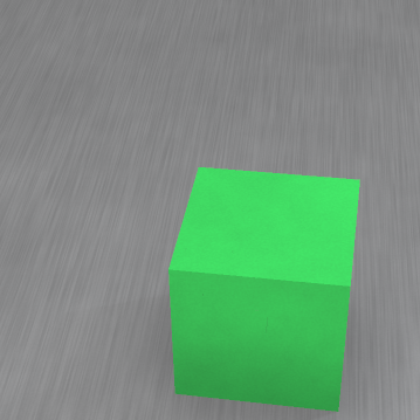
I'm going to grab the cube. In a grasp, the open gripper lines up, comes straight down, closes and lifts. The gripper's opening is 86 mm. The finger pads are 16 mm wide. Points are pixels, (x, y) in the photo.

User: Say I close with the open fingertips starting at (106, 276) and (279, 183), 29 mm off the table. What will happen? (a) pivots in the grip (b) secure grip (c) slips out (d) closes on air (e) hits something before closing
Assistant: c
